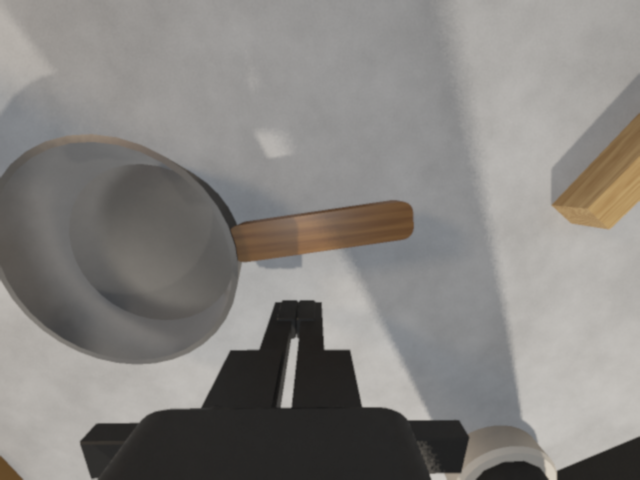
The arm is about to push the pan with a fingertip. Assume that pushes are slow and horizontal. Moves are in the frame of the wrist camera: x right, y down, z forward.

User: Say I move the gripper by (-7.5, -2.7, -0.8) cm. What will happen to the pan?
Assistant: It slides along with almost no turn.
